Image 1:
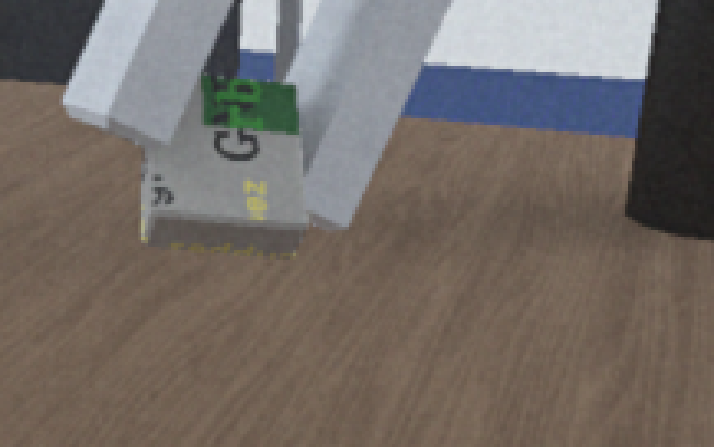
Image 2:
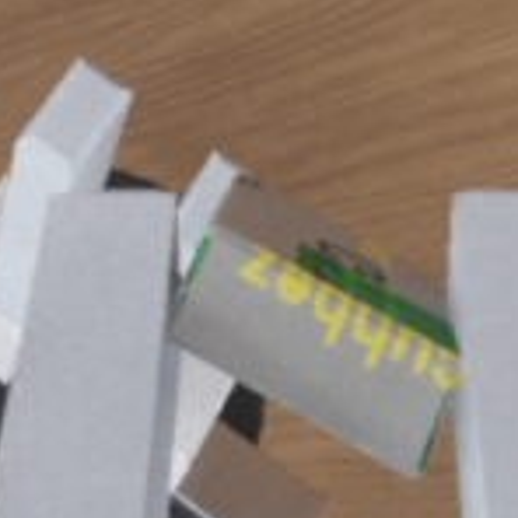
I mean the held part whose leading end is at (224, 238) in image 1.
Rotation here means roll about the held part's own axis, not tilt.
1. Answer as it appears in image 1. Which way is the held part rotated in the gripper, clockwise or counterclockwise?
Counterclockwise
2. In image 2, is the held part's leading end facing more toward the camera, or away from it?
Away
